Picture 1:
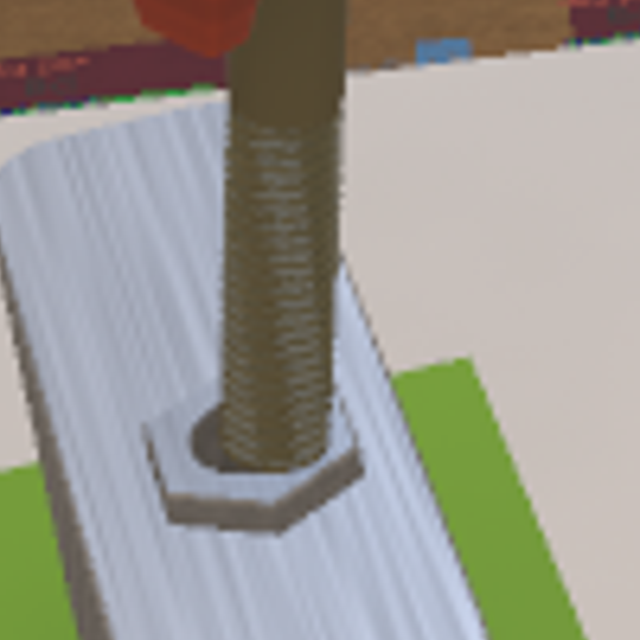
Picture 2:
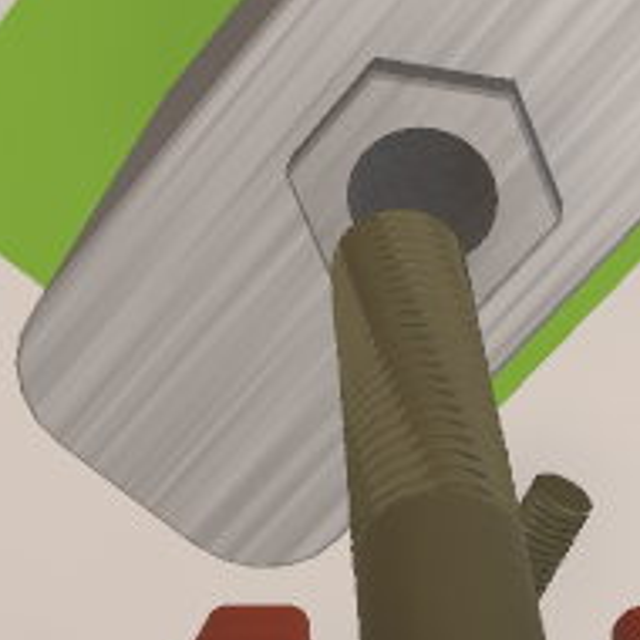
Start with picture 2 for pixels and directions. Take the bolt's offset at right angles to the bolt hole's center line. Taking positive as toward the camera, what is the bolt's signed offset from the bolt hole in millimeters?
-5 mm

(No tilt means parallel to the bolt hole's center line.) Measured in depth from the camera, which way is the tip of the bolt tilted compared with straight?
Toward the camera

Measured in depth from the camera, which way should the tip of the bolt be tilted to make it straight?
Away from the camera

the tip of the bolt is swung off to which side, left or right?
left

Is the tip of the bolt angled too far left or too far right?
Too far left

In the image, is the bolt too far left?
Yes

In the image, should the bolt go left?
No

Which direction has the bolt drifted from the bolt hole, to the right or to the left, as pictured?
It has drifted to the left.
